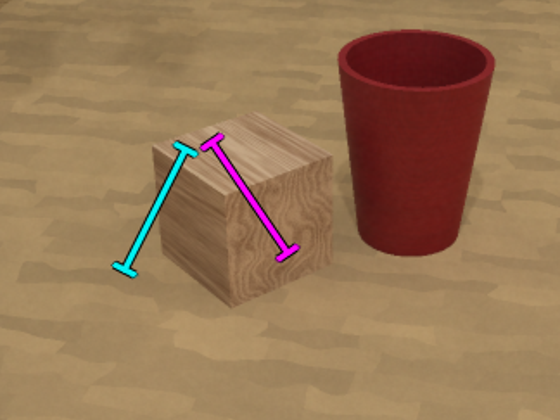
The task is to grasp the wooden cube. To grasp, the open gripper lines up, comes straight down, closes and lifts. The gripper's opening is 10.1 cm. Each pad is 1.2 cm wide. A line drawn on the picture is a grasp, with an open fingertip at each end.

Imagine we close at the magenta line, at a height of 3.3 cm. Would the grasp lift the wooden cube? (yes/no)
yes
